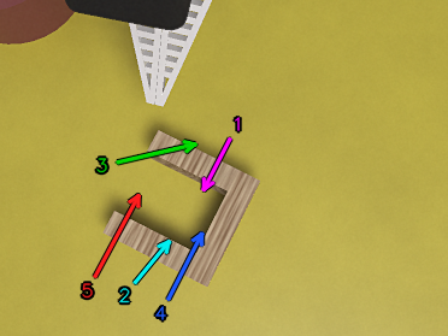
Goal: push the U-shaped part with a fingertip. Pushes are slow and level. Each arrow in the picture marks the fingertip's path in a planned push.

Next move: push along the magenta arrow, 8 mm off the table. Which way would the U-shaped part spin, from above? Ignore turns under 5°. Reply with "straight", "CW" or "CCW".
straight
